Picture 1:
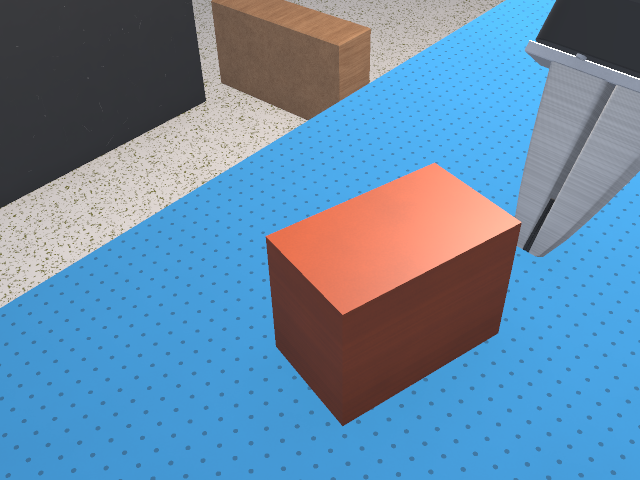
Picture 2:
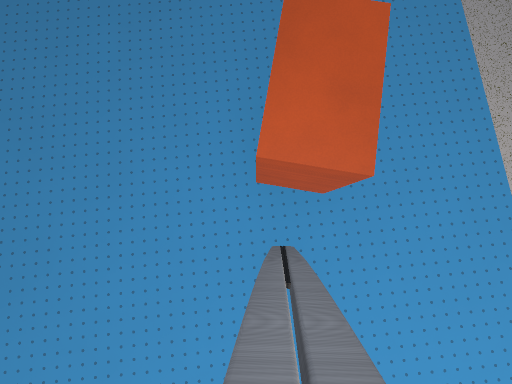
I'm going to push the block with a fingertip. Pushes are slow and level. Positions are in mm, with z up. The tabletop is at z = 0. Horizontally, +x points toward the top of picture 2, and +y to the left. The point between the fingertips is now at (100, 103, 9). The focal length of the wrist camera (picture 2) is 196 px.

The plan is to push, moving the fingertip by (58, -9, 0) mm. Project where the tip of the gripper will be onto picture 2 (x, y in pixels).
(293, 166)

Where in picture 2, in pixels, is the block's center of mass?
(308, 112)

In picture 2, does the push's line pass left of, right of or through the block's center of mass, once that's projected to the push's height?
Through it

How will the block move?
It slides along with almost no turn.
